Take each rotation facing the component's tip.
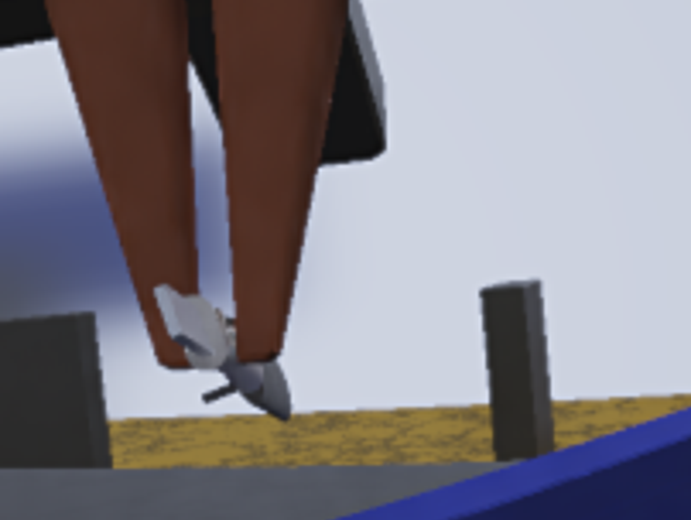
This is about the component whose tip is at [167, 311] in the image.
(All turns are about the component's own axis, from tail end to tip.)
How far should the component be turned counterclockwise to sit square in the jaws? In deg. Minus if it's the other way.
-17

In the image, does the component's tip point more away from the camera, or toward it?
toward

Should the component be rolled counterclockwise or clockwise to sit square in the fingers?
clockwise
